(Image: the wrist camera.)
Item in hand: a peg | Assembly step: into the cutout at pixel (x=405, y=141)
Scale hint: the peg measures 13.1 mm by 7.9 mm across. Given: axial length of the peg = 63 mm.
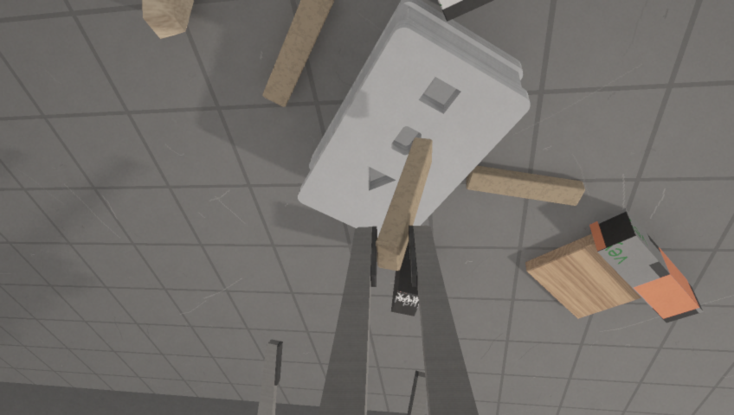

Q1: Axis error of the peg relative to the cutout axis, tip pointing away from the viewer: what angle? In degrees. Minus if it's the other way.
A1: 1
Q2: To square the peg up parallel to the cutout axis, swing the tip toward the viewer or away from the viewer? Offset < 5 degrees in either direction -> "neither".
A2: neither
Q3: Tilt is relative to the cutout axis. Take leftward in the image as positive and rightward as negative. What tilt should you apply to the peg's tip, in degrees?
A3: 8°
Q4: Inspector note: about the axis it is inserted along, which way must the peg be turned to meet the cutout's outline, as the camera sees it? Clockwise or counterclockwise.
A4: clockwise
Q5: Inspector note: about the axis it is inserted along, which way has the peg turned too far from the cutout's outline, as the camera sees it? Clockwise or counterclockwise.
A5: counterclockwise
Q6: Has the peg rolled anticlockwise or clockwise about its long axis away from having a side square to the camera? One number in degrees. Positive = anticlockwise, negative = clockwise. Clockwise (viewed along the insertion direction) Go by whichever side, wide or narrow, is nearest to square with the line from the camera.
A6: 14
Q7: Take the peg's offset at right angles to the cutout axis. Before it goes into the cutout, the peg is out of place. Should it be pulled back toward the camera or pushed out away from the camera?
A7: Pushed out
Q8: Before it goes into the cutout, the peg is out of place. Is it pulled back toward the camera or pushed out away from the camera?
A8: Pulled back
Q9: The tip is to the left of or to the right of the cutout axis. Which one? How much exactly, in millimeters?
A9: 8.1 mm right
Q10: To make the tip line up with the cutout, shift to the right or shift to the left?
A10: Left
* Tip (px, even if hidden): x=423, y=150
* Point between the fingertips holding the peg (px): x=392, y=230
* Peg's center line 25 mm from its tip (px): x=411, y=186
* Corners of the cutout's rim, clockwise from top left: x=405, y=124, x=423, y=134, x=406, y=156, x=388, y=147
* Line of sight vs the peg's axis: 36 degrees
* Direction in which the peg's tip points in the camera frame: [0.27, -0.65, 0.71]
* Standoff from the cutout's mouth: 15.3 mm
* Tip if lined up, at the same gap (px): x=403, y=161
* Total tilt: 8 degrees
